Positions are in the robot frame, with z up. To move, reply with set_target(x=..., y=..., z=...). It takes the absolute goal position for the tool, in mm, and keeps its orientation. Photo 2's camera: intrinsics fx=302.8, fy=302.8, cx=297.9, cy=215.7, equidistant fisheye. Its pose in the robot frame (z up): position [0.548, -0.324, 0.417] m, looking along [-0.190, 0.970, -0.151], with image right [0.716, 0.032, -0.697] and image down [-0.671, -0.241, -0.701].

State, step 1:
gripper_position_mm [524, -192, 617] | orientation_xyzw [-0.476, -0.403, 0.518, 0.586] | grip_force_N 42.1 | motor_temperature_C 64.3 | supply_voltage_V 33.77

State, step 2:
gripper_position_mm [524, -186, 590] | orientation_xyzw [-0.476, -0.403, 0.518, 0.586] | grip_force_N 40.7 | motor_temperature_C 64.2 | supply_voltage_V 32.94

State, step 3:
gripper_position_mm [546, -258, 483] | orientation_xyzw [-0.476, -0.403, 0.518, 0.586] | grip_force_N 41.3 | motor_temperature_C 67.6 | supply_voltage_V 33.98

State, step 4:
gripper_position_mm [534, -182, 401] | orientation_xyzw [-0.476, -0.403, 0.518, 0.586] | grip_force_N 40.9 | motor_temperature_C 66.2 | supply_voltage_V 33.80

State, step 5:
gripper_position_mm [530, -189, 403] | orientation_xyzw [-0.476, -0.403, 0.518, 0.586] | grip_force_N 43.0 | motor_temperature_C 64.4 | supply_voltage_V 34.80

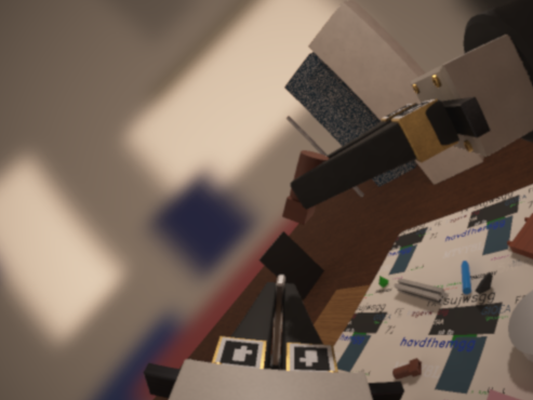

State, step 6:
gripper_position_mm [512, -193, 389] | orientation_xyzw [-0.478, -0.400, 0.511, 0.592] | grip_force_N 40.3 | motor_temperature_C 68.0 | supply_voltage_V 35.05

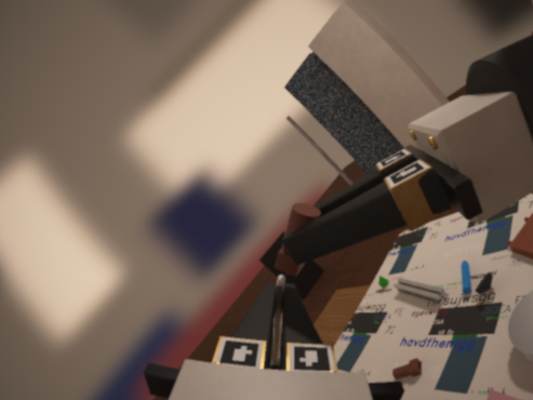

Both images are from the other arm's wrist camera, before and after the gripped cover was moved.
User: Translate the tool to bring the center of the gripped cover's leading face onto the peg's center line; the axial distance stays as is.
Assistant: set_target(x=509, y=-196, z=392)
